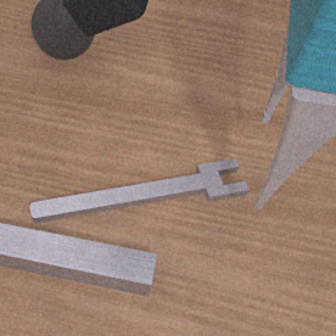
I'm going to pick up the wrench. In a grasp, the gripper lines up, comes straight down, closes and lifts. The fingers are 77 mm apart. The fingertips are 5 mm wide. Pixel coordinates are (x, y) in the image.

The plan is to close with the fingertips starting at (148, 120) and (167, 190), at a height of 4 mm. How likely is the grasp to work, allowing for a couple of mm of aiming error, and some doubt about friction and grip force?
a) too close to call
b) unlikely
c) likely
b
